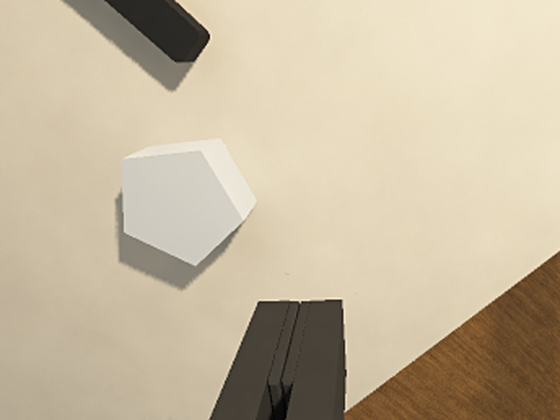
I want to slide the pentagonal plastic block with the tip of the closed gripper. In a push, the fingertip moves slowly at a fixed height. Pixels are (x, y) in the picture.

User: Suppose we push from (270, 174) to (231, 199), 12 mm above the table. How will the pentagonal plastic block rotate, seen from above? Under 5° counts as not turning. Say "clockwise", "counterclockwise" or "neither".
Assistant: clockwise
